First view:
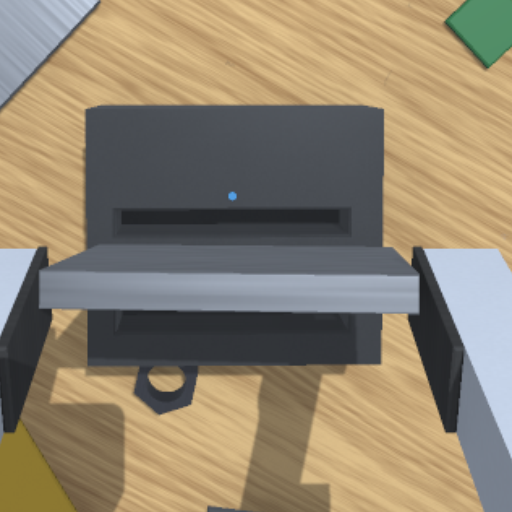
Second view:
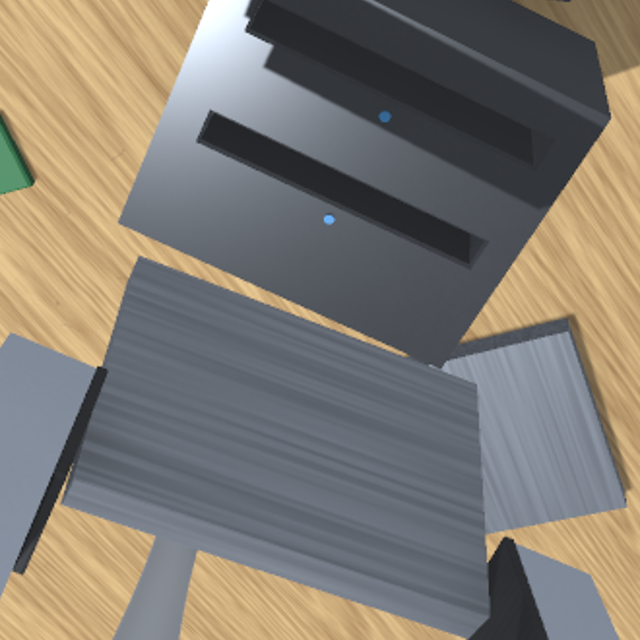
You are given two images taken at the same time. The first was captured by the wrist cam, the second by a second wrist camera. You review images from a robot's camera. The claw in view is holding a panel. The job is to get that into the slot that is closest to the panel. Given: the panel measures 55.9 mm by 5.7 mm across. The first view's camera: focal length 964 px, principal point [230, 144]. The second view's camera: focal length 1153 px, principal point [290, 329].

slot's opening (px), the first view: [232, 222]
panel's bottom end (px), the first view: [244, 260]
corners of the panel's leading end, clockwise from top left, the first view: [99, 244], [392, 246], [392, 276], [99, 273]
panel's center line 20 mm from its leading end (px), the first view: [237, 272]
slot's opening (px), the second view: [343, 191]
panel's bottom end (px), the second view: [306, 333]
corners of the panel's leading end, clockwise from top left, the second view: [139, 254], [476, 383], [459, 406], [127, 281]
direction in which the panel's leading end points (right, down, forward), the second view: [0.08, -0.66, 0.75]
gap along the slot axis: 47.7 mm
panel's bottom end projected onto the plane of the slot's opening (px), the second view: [338, 188]
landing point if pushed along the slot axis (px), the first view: [237, 222]
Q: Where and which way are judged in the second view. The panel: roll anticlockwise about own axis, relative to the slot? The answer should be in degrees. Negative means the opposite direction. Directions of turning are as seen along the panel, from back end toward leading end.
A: 0
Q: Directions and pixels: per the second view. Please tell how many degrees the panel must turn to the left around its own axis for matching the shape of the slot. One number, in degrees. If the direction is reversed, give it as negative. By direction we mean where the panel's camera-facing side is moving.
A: 0
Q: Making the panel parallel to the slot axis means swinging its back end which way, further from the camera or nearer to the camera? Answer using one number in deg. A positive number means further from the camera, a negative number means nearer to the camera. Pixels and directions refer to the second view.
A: -6
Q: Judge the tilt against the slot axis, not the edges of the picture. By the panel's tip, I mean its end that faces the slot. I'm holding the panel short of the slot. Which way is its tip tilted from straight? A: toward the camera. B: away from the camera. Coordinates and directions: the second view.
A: A
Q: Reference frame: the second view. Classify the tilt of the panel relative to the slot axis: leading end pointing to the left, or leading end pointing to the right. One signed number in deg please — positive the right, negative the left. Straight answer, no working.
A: -4
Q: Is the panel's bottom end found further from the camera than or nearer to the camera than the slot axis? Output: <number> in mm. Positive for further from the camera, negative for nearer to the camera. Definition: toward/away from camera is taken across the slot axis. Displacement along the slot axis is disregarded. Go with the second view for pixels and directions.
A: -0.4
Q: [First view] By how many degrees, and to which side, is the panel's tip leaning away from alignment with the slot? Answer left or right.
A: 6 degrees, right
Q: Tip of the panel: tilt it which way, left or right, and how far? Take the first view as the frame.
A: 6° to the left
